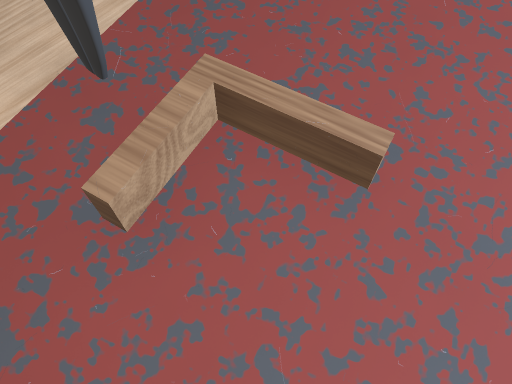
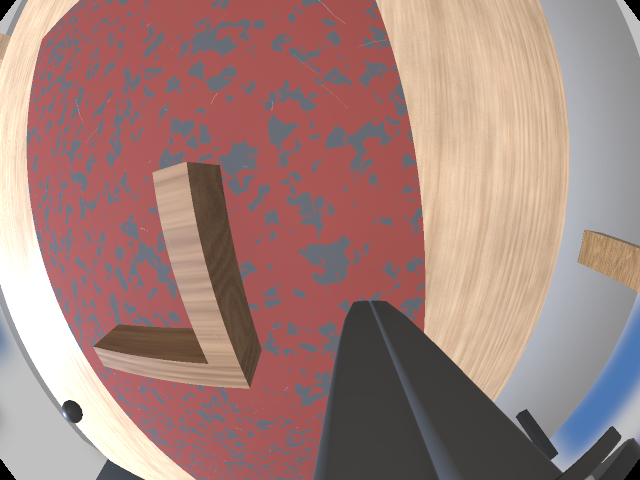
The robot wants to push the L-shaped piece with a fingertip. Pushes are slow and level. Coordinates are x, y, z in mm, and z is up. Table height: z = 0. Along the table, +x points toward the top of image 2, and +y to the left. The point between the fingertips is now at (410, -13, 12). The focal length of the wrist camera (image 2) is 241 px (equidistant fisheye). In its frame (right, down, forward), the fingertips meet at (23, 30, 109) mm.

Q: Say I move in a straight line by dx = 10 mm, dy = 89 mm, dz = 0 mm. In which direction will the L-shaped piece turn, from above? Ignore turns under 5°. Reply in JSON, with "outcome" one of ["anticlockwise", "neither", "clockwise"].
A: {"outcome": "anticlockwise"}

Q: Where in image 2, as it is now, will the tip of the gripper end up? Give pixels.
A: (187, 282)

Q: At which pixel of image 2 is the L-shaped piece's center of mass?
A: (179, 322)

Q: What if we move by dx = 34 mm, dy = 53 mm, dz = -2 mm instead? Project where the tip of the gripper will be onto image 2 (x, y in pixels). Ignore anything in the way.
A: (252, 231)
